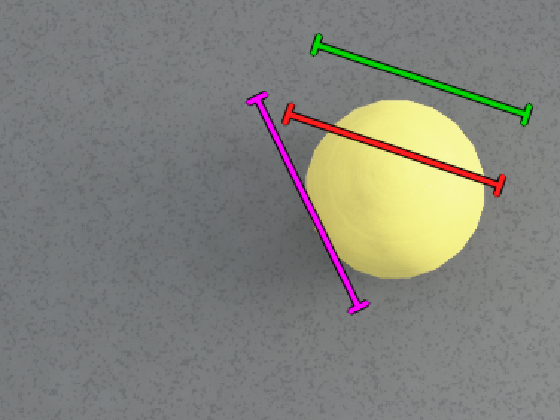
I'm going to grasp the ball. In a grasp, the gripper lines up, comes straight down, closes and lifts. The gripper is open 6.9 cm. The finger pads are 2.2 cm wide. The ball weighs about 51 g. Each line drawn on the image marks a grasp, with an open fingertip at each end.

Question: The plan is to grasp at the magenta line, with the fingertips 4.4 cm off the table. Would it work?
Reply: No
